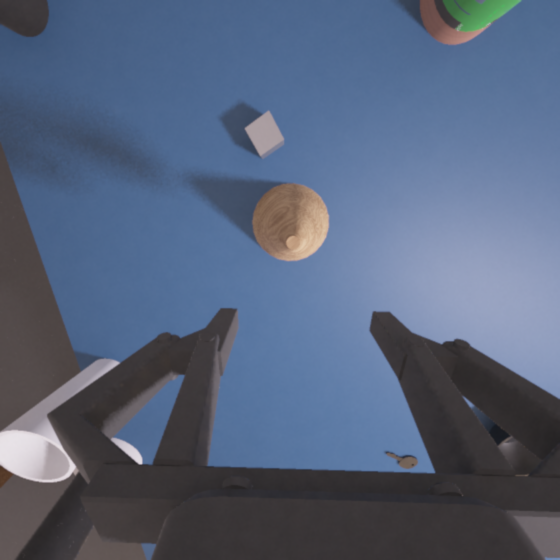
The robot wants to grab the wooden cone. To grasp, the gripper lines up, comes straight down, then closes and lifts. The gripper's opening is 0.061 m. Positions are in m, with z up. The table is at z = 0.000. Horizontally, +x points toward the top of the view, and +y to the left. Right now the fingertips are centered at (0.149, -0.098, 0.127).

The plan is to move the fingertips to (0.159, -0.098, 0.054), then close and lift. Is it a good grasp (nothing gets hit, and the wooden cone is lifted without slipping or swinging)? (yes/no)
no

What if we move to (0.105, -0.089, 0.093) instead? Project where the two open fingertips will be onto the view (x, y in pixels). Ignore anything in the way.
(239, 348) and (330, 350)

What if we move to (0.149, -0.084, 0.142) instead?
(196, 337) and (347, 340)

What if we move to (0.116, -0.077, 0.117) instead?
(209, 359) and (318, 362)

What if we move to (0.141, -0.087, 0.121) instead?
(221, 326) and (343, 329)

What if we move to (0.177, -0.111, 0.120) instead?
(266, 256) and (404, 259)

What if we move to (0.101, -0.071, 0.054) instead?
(227, 322) and (300, 324)
